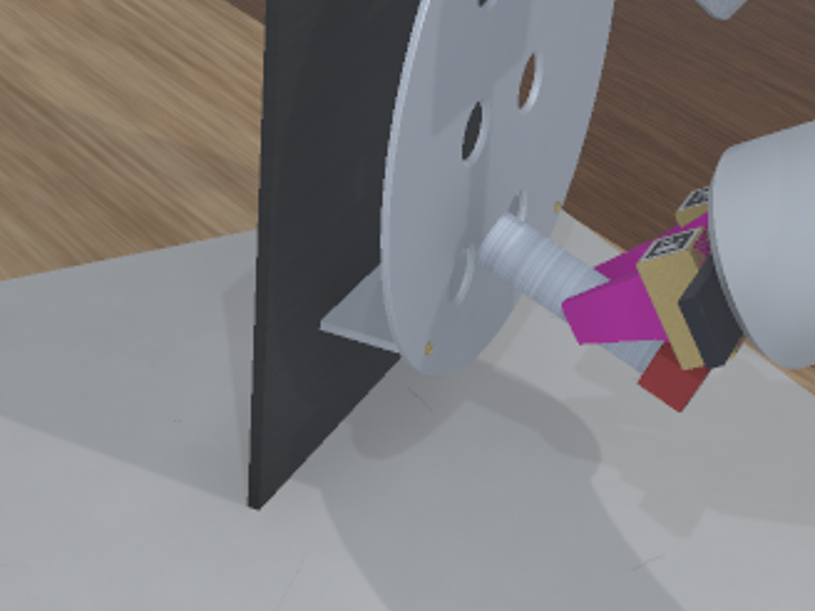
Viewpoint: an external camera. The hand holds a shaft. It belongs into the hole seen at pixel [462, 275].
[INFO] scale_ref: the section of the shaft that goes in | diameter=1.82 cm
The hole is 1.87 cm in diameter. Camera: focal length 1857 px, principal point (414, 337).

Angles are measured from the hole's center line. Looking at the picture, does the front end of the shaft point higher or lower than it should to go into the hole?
higher
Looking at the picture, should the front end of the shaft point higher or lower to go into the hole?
lower
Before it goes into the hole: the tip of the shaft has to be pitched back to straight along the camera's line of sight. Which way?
Away from the lens
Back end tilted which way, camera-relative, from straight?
Away from the camera.
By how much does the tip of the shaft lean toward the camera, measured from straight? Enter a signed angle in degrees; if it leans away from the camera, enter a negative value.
8°
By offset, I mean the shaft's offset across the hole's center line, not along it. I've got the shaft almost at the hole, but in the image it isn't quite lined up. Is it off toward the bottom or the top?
top
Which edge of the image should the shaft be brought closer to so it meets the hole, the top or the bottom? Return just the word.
bottom
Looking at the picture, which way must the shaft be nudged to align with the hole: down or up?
Down
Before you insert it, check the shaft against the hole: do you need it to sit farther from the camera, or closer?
Farther
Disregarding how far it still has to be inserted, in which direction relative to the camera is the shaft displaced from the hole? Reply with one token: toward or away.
toward
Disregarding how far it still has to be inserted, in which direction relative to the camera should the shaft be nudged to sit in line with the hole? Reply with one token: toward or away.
away
